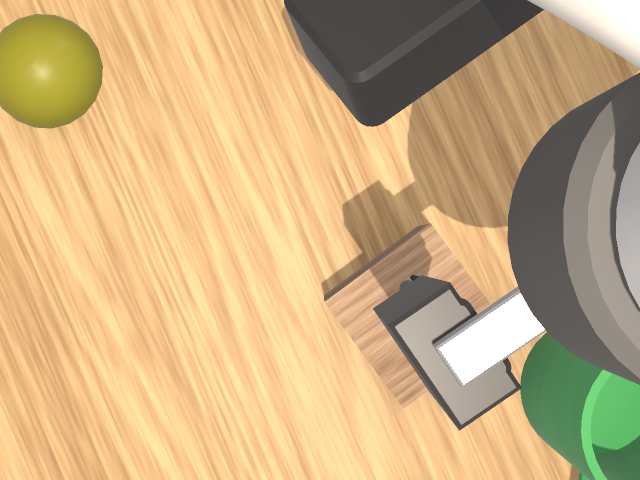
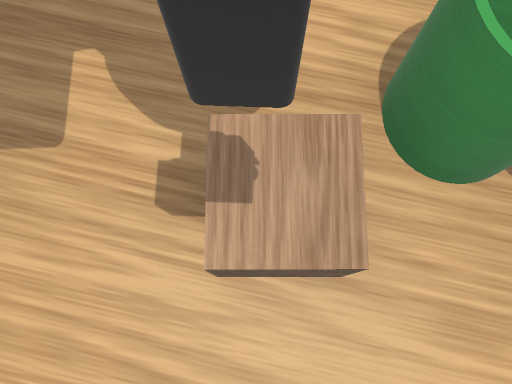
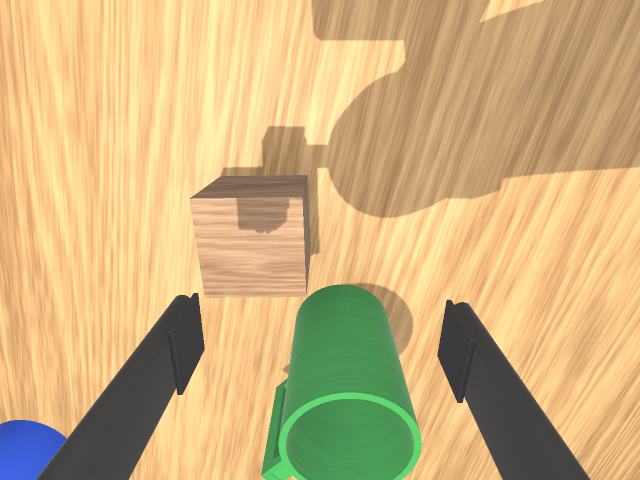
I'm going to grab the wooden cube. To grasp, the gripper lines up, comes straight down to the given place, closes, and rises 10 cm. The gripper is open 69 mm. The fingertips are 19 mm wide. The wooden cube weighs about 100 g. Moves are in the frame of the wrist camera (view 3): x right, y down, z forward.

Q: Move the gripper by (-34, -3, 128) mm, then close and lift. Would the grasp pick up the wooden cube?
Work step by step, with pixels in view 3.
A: Open fingertips: (214, 271) and (322, 274)
Their height above the table: 18 mm
Way in: clear.
The fingers overlap it by 38 mm from their tips.
Width at the pads: 55 mm
Once gripped, the pads press on it head-on.
Weight: about 100 g
Center of mass: (260, 231), 27 mm horizontally from the middle of where it's gripped
The pads can hold that.
Answer: Yes.

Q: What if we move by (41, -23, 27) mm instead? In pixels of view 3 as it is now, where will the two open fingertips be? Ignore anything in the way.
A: (339, 243) and (530, 247)

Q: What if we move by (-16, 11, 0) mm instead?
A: (145, 358) and (384, 364)
